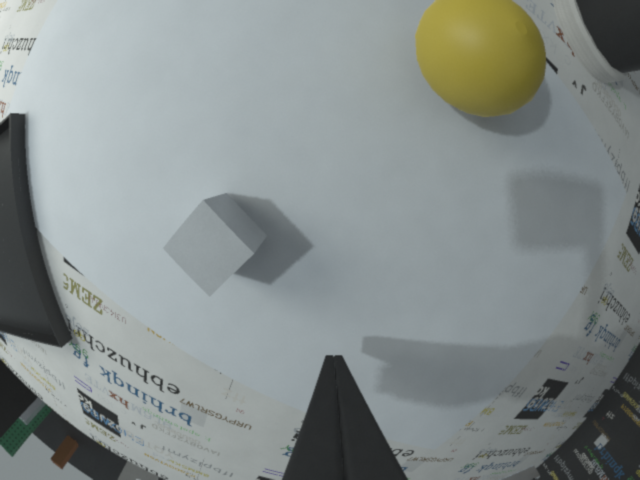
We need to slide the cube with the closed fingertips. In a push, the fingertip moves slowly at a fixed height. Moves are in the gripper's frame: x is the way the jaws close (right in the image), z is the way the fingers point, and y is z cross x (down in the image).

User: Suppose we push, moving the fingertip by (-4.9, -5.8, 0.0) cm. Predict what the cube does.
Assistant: It slides, and turns counterclockwise by about 20° (seen from above).

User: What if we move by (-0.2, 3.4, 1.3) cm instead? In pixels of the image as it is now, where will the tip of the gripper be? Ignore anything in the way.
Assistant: (327, 389)

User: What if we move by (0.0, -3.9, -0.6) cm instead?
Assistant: (337, 302)
